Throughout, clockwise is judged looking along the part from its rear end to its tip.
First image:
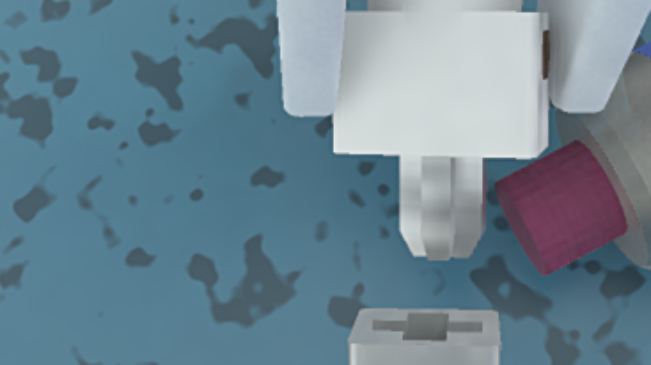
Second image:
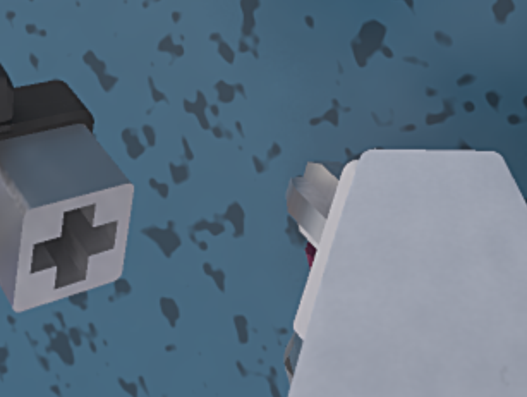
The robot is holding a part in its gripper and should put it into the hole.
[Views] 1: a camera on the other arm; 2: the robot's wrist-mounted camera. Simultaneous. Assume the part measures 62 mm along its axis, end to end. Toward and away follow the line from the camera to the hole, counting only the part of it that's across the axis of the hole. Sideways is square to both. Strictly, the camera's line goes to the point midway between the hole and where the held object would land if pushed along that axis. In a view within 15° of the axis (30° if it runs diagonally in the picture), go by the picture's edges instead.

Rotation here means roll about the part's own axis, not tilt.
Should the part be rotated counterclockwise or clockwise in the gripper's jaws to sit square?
counterclockwise
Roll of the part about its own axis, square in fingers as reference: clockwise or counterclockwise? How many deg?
clockwise, 20.4°
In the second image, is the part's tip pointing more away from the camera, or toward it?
away
